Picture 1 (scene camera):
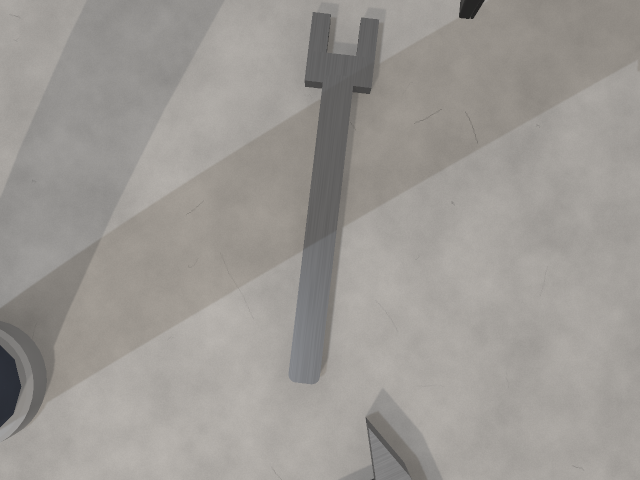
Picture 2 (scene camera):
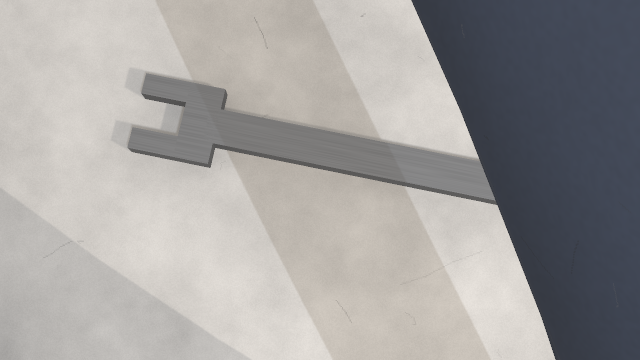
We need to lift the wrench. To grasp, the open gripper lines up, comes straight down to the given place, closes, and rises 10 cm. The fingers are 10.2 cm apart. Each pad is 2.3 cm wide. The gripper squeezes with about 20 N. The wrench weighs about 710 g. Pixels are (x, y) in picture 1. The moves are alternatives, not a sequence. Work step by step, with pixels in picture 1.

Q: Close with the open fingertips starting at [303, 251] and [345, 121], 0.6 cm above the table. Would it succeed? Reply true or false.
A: Way in: a finger hits the wrench at [349, 119].
Answer: false

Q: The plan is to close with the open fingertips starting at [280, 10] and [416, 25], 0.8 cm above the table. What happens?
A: Way in: clear.
The fingers overlap it by 0.6 cm from their tips.
Width at the pads: 4.9 cm
Once gripped, the pads press on it head-on.
Weight: about 710 g
Center of mass: [326, 180], 11.9 cm horizontally from the middle of where it's gripped
That's more twist than the pads can resist.
Answer: It swings in the fingers, since they grip too far from its center of mass.
